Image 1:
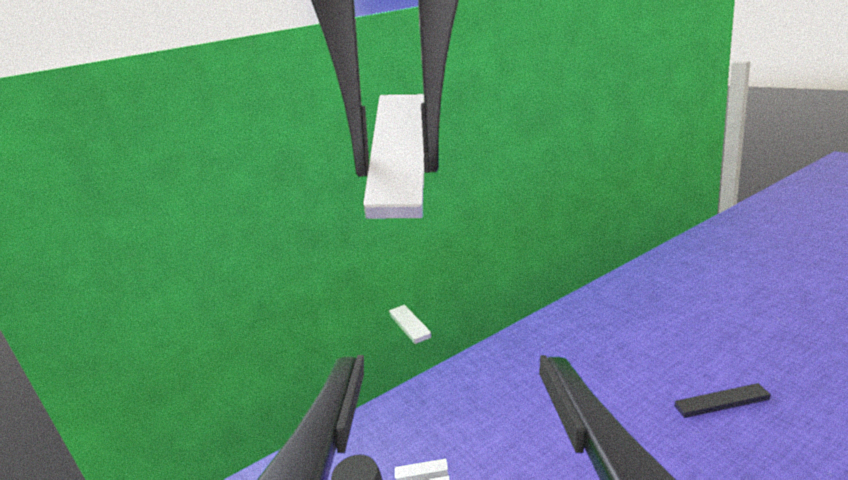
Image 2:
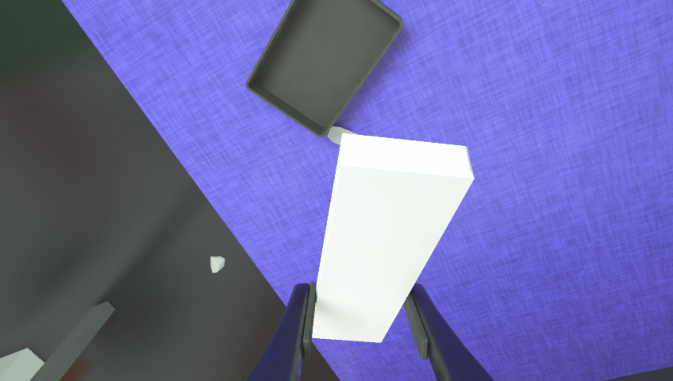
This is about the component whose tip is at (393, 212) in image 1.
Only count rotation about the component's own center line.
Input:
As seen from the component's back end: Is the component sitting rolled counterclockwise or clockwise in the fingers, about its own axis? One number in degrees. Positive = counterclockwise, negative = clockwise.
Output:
-2
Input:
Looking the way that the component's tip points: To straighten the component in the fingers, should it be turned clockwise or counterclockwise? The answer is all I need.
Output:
counterclockwise
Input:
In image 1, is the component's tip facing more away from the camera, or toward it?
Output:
toward
